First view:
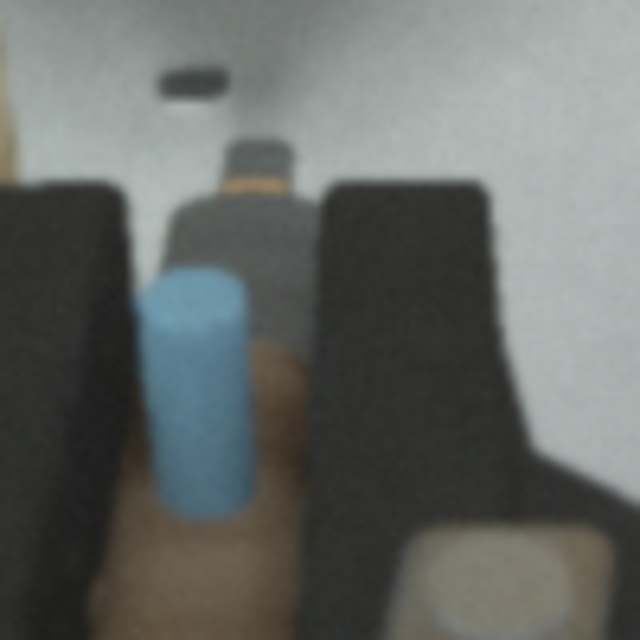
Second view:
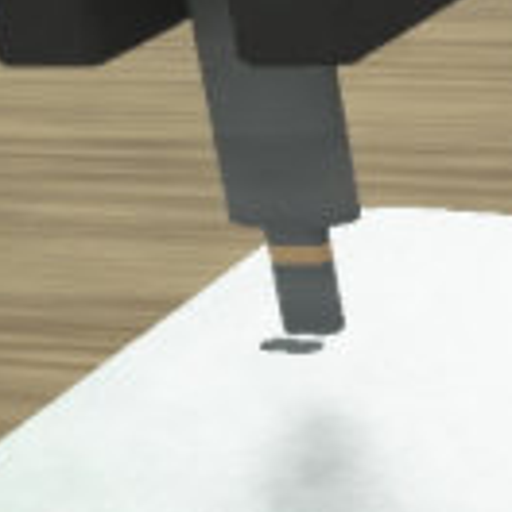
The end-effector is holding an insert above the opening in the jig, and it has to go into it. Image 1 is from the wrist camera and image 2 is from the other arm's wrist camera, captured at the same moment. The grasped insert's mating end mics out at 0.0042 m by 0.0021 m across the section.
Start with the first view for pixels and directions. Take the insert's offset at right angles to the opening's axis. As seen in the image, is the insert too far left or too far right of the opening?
Too far right

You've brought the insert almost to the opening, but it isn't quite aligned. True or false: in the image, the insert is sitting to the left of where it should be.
False

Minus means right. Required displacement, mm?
4.0 mm

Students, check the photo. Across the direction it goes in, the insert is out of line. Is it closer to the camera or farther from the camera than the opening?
Farther

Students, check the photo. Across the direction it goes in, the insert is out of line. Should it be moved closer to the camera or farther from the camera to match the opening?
Closer

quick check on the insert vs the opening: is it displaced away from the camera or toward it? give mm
away from the camera, 2.8 mm

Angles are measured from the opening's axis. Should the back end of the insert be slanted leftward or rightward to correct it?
It should be slanted rightward.
